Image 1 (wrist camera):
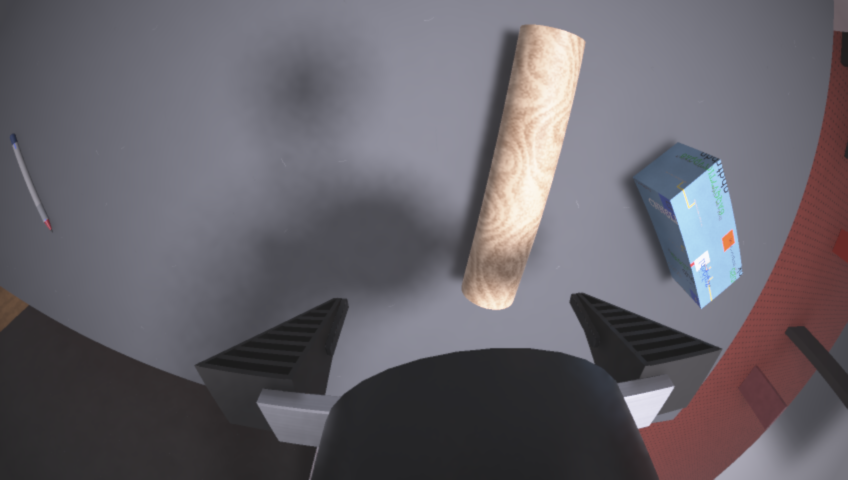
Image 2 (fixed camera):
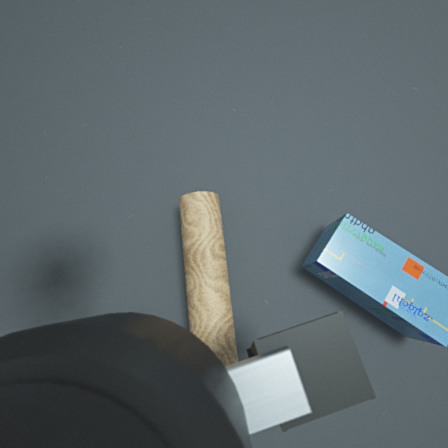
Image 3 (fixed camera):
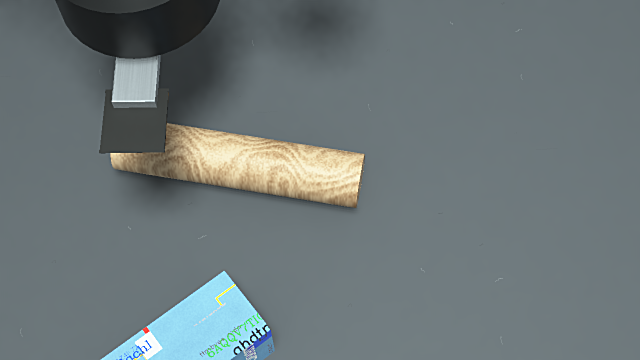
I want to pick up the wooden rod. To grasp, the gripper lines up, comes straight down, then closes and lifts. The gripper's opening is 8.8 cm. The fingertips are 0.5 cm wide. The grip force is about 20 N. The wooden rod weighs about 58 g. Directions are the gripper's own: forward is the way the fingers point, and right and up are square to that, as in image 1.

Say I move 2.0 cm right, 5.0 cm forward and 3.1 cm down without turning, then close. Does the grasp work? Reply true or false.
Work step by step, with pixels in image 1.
Open fingertips: [409, 294] and [563, 289]
Their height above the table: 1.5 cm
Way in: clear.
The fingers overlap it by 1.5 cm from their tips.
They meet a corner or a slope.
That's too steep for friction to hold.
Answer: false
